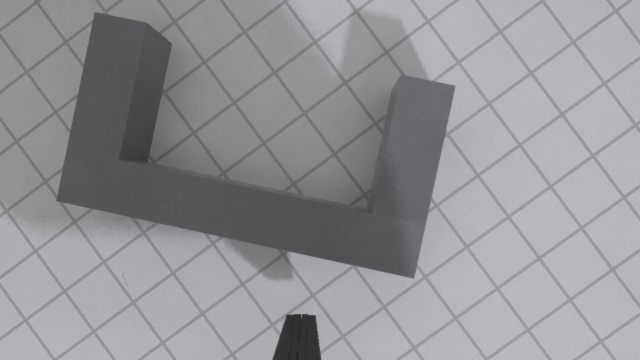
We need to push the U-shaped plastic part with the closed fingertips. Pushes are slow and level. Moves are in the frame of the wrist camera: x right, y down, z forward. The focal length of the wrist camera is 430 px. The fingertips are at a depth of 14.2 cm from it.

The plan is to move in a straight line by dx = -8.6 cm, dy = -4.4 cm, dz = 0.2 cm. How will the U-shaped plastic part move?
It slides along with almost no turn.
